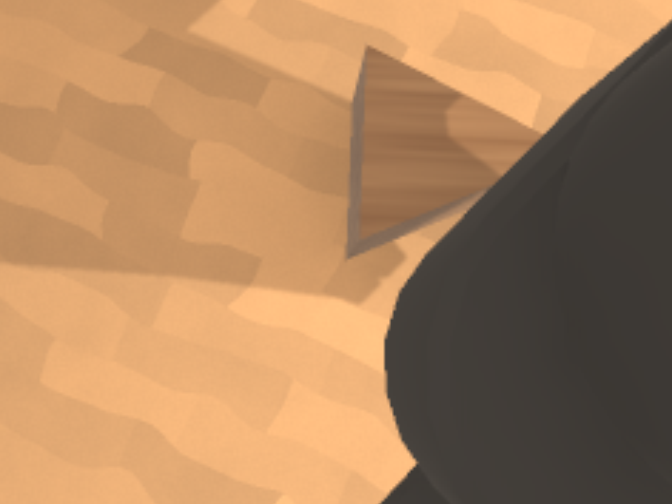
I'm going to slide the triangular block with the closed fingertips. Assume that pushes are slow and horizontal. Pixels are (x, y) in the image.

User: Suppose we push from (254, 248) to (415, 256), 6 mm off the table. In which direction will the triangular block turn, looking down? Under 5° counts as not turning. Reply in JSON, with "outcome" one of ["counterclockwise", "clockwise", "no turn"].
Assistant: {"outcome": "counterclockwise"}

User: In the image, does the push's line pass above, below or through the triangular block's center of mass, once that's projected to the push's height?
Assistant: Below it

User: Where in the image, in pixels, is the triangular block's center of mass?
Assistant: (418, 164)
